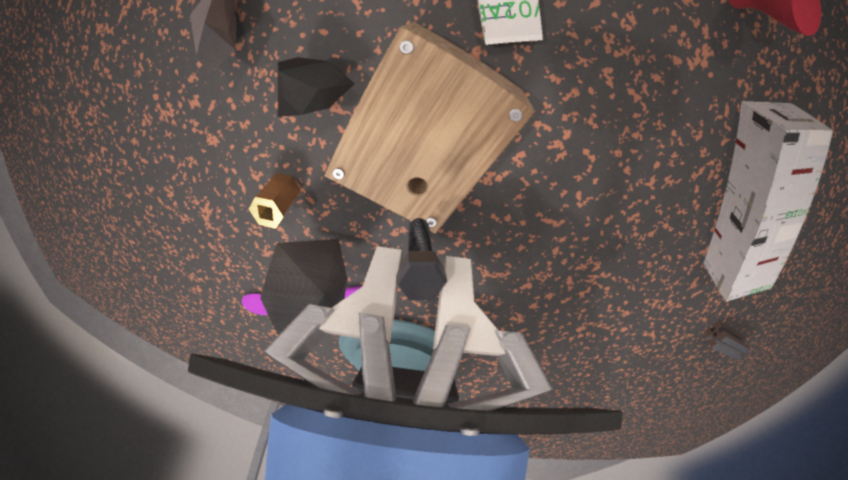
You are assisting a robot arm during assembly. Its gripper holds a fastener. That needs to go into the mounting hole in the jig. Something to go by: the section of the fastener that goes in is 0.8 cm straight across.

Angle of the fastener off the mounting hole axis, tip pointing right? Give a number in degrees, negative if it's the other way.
-5
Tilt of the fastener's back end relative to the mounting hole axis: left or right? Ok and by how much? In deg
right, 5°
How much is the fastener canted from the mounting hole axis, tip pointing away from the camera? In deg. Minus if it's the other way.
16
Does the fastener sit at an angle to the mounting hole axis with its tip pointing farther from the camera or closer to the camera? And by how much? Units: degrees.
farther, 16°
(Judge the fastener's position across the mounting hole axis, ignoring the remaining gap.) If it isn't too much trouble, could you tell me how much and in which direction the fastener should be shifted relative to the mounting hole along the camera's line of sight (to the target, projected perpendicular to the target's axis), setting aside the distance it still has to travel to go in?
4.1 mm toward the camera
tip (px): (418, 227)
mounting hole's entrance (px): (417, 186)
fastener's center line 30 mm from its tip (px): (420, 266)
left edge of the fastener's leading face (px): (409, 225)
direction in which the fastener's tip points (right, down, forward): [-0.06, -0.44, 0.90]
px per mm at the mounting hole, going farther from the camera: 2.0
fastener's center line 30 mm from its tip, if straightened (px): (408, 285)
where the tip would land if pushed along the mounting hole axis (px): (424, 196)
